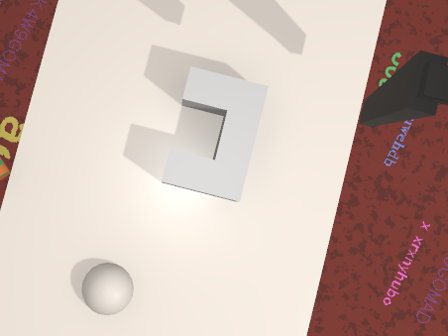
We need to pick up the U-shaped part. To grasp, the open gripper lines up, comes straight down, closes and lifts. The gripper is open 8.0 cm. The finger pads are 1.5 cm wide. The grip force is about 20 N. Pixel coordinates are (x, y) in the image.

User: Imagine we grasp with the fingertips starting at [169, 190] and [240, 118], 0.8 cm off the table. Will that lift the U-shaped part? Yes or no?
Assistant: No
